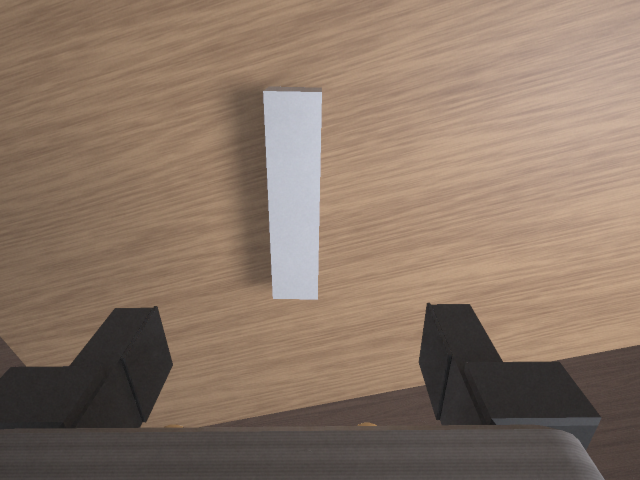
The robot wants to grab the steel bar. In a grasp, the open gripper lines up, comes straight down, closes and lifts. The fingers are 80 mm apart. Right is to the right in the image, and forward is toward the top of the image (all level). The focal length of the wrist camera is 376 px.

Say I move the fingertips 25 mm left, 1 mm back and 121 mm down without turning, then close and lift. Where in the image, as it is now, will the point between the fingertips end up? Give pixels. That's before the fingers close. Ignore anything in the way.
(265, 198)

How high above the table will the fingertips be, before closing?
7 mm

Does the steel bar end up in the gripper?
Yes
